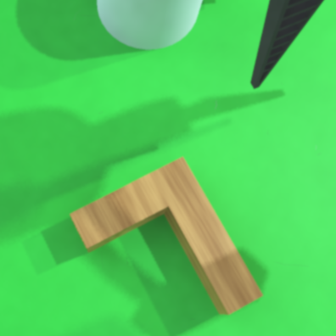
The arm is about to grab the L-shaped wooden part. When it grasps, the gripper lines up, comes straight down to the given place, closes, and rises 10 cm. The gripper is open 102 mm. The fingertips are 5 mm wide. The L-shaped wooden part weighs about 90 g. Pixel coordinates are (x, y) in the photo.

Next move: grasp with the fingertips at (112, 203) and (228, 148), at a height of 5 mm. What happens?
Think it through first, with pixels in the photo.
Way in: a finger hits the L-shaped wooden part at (109, 201).
Answer: A finger hits the L-shaped wooden part on the way in.
